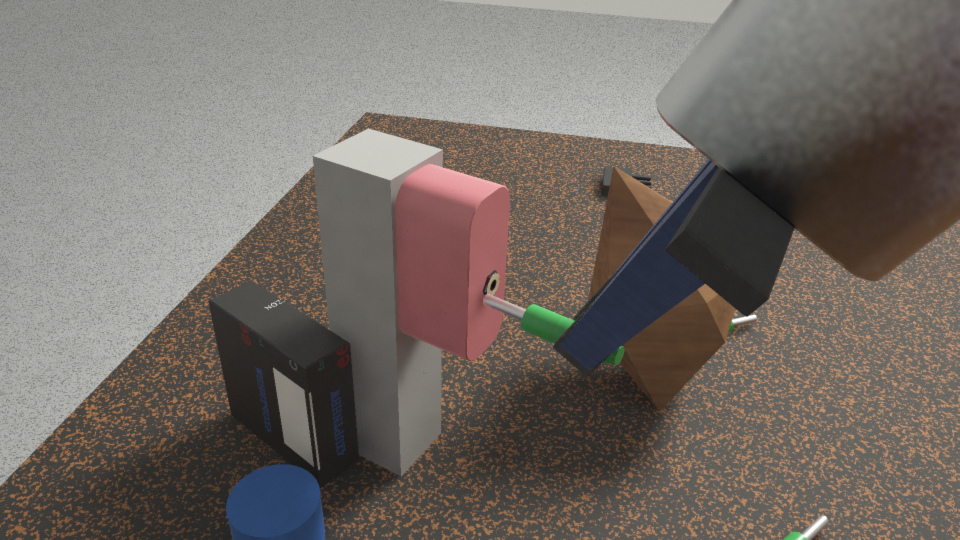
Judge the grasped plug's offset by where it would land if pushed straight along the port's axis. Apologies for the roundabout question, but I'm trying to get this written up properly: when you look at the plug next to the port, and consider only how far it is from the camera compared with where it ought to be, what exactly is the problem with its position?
It's too close to the camera
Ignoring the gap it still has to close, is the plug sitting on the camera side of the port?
Yes
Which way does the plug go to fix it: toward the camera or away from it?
Away from the camera, 6.0 mm.
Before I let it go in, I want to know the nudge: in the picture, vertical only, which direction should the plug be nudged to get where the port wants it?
Up
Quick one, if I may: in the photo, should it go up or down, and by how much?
Up, 5.3 mm
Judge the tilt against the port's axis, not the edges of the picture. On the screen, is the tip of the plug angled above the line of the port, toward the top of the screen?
Yes
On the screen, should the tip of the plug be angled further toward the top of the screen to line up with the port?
No
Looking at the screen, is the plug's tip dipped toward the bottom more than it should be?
No
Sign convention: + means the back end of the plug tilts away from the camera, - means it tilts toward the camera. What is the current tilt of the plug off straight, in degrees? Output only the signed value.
-6
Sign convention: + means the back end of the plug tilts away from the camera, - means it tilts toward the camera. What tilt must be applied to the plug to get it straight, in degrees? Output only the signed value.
+6
